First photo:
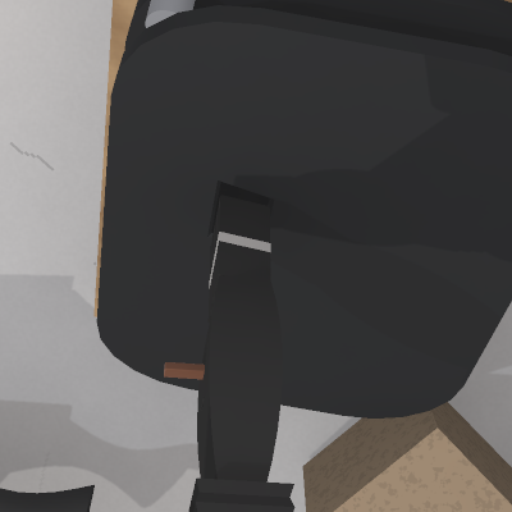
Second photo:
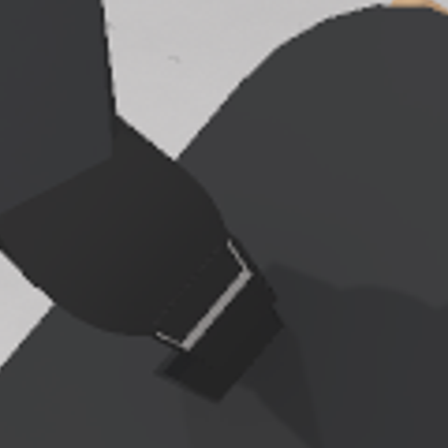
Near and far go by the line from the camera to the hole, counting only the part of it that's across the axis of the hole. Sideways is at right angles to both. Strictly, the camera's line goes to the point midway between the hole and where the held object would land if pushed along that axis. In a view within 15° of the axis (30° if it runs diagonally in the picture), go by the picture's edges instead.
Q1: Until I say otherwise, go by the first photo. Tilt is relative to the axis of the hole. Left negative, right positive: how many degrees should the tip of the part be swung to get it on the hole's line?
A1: 7°
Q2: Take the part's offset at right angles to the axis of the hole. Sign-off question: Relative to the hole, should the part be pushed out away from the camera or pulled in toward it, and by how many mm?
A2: Out away from the camera, 1.9 mm
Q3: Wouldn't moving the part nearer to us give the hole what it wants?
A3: No
